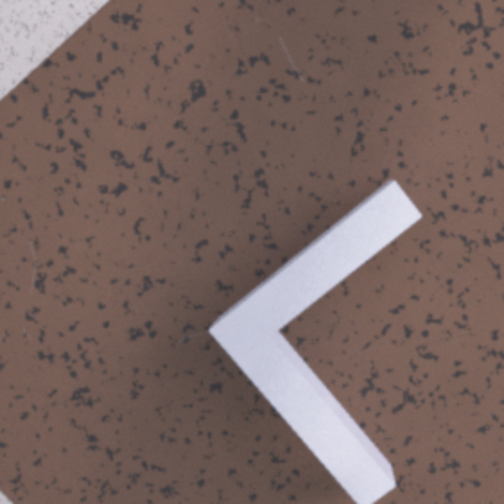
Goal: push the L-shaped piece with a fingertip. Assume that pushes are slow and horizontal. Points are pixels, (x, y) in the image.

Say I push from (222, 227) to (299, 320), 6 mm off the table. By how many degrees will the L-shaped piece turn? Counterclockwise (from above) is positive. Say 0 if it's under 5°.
0
